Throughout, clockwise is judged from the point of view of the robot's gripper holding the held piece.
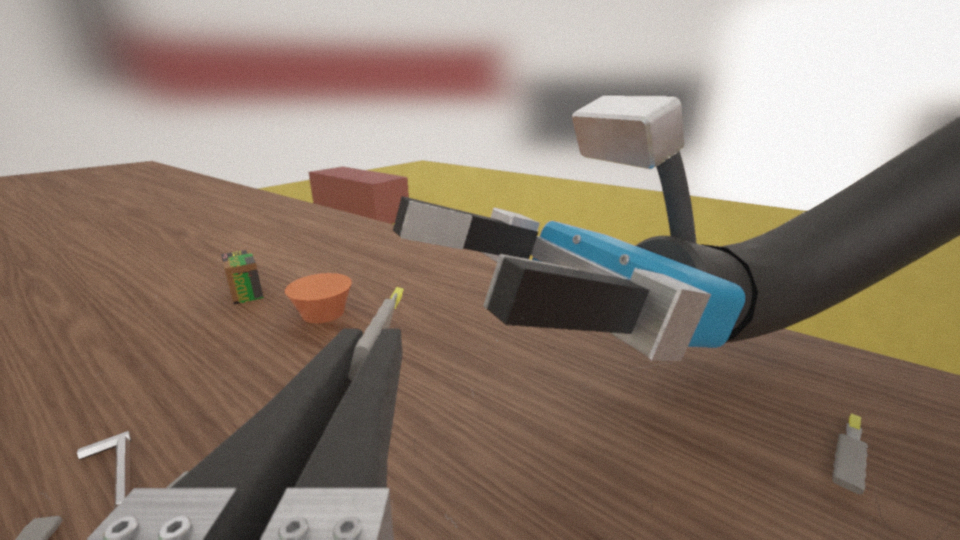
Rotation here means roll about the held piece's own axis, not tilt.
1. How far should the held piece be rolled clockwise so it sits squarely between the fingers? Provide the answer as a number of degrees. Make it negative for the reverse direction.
-17

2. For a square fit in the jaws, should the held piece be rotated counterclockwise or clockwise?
Counterclockwise
